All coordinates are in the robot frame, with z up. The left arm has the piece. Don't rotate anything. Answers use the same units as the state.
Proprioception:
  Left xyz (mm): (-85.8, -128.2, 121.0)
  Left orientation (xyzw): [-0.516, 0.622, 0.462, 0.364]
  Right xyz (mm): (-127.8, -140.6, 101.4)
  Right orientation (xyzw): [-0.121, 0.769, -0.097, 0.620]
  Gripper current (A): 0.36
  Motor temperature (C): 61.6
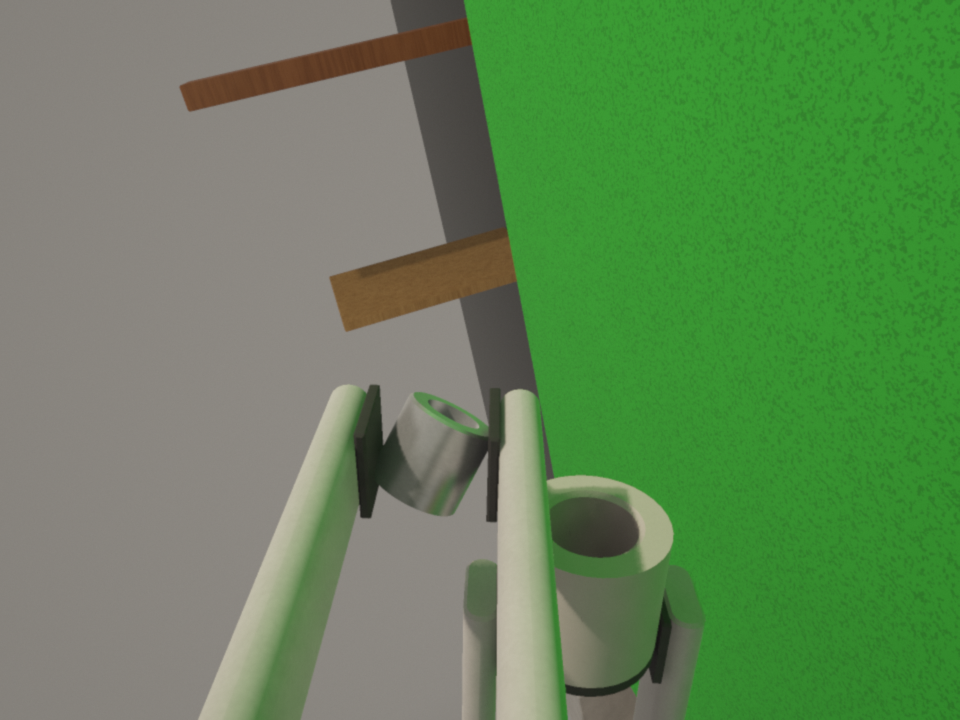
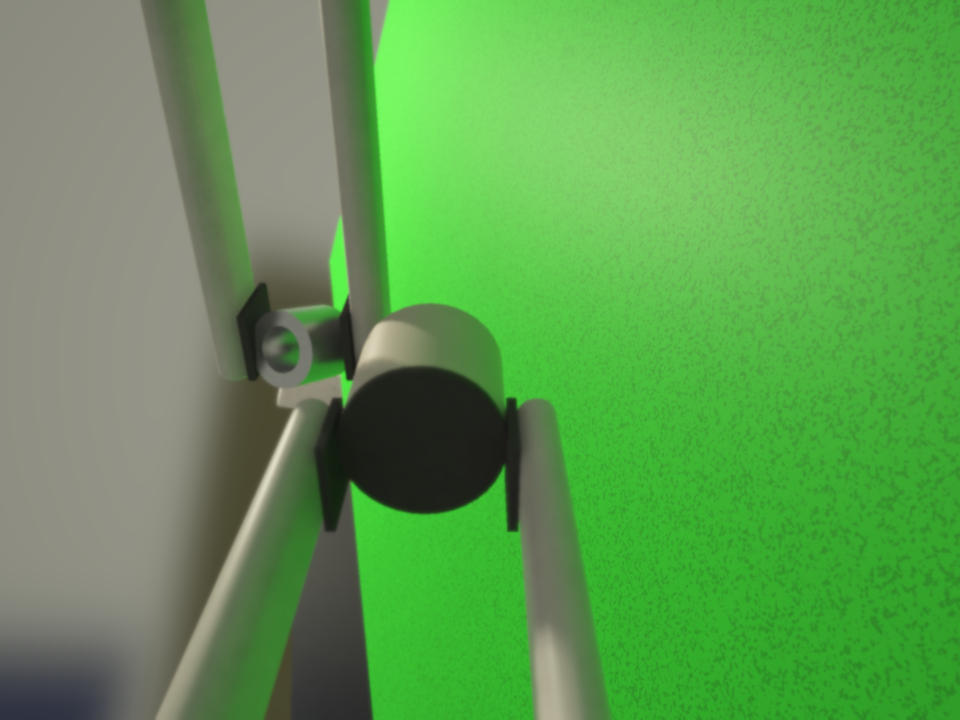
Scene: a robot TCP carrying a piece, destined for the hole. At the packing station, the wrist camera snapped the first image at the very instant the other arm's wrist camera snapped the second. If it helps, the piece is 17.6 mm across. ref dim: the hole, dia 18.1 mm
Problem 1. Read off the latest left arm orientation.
[-0.516, 0.622, 0.462, 0.364]

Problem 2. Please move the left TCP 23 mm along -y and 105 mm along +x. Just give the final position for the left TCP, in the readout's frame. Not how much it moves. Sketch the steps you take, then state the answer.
Now at (-85.8, -128.2, 121.0)
Move by (105.0, -23.0, 0.0)
x: -85.8 + 105.0 = 19.2
y: -128.2 - 23.0 = -151.2
z: 121.0 + 0.0 = 121.0
=> (19.2, -151.2, 121.0)
